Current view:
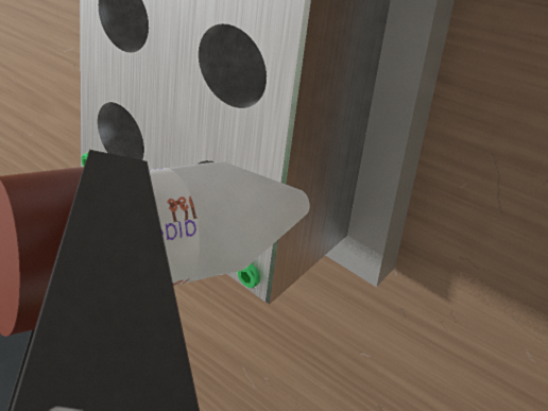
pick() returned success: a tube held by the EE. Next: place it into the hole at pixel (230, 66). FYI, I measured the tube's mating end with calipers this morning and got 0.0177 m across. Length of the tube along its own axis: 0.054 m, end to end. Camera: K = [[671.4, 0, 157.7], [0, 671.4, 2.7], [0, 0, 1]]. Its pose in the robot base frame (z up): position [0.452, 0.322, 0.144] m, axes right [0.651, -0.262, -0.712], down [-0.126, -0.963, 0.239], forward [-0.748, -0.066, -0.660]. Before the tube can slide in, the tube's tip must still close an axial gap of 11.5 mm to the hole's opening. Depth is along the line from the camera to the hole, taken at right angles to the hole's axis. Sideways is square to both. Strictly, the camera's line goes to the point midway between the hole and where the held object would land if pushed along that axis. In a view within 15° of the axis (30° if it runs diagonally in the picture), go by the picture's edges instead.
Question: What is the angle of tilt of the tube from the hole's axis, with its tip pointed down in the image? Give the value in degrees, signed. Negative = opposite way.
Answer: +20
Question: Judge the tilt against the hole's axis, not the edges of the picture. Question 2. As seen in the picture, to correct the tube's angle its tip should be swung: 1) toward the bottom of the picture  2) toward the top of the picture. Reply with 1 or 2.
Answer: 2
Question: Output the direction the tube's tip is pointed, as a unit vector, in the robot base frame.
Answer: [0.23, -0.27, -0.94]
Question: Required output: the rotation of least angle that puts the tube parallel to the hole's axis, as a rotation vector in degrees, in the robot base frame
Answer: [16, 13, 0]
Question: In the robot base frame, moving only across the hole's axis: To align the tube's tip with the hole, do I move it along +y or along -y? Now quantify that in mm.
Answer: 23.0 mm +y
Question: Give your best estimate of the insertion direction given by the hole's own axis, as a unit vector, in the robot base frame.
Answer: [0.00, 0.00, -1.00]
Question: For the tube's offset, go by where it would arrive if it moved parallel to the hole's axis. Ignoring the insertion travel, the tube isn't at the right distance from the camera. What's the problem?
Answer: It's too close to the camera.
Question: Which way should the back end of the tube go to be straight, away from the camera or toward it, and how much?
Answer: Toward the camera, 6 degrees.
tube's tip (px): (301, 202)
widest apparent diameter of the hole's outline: 89 px
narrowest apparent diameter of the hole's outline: 62 px
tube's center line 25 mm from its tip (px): (179, 223)
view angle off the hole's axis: 45°
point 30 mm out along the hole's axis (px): (124, 116)
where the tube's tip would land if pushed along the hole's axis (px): (335, 176)
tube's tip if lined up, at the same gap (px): (193, 83)
